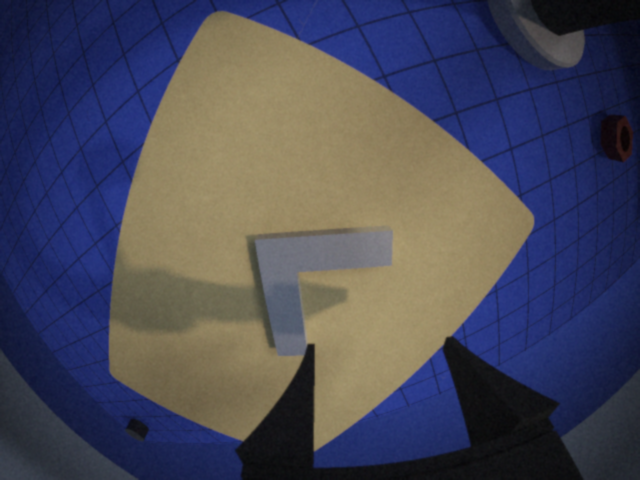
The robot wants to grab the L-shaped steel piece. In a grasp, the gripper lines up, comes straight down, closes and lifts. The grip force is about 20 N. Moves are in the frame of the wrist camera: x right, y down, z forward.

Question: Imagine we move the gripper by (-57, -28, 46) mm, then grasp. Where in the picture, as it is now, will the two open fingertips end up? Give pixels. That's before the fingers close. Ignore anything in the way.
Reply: (231, 279) and (334, 281)

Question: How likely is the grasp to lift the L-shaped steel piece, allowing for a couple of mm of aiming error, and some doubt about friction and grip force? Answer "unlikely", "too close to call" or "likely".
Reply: too close to call
